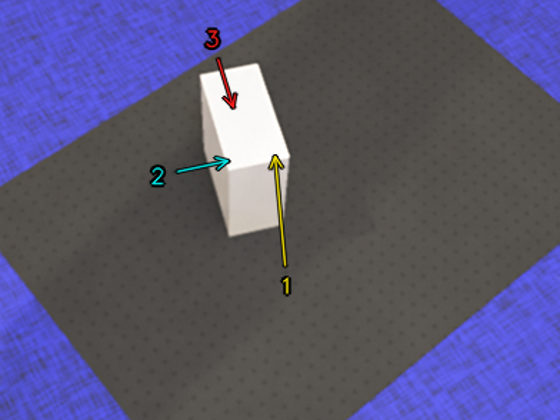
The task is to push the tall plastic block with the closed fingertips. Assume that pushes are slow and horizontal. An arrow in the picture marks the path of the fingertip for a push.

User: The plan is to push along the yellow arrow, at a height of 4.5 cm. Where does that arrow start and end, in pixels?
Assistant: From (285, 265) to (275, 156)

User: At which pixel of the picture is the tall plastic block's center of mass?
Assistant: (243, 152)

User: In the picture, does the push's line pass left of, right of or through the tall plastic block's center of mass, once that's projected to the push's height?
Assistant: Right of it

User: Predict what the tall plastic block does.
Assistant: It slides, and turns counterclockwise by about 30° (seen from above).
